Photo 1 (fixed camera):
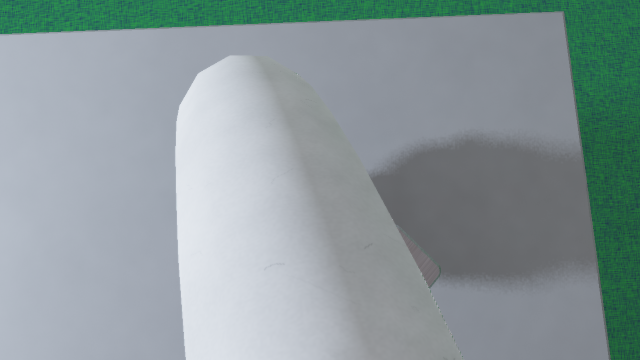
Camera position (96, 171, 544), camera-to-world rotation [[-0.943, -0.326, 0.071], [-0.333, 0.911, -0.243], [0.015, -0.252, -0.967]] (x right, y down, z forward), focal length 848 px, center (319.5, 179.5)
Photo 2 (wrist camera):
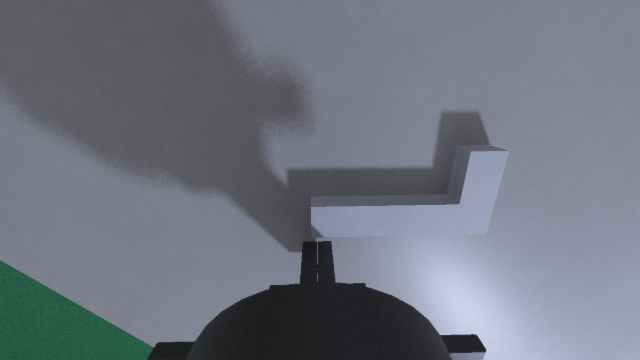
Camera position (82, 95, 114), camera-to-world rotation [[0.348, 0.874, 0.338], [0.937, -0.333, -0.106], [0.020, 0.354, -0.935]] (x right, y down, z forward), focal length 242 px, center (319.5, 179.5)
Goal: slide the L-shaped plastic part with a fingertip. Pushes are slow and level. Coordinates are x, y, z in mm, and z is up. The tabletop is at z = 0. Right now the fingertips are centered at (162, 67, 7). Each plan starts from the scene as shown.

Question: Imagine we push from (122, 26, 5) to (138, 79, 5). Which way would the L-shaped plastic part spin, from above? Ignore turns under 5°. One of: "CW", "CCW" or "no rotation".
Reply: no rotation

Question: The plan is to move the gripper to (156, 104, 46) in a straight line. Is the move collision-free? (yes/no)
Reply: yes

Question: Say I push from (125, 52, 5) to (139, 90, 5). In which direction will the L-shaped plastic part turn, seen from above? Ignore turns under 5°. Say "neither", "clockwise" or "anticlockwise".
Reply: neither

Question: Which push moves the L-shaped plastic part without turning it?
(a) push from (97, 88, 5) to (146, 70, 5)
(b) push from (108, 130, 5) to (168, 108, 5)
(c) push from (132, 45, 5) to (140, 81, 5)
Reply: (c)

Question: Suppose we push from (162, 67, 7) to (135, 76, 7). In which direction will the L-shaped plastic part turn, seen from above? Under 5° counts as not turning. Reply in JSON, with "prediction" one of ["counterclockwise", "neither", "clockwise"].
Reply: {"prediction": "clockwise"}

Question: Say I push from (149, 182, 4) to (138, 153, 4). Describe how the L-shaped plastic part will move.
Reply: It slides, and turns counterclockwise by about 5° (seen from above).
